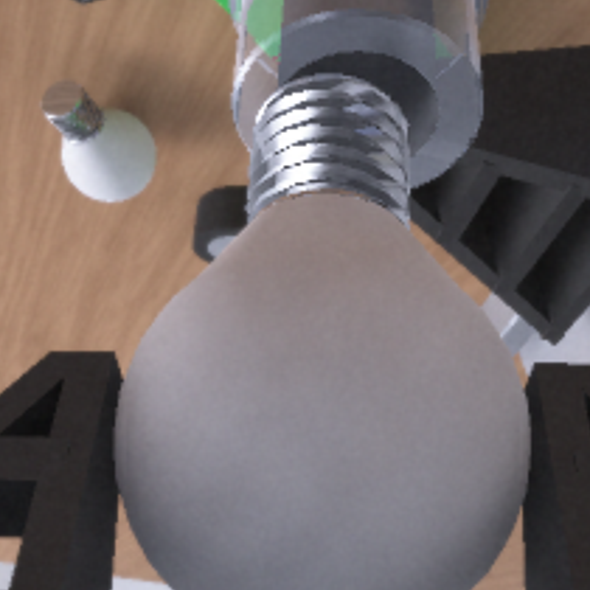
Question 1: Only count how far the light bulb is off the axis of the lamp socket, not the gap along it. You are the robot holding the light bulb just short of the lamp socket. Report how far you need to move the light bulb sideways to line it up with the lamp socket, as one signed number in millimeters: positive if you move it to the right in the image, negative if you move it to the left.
+2 mm

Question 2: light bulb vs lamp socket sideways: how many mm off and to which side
2 mm, left
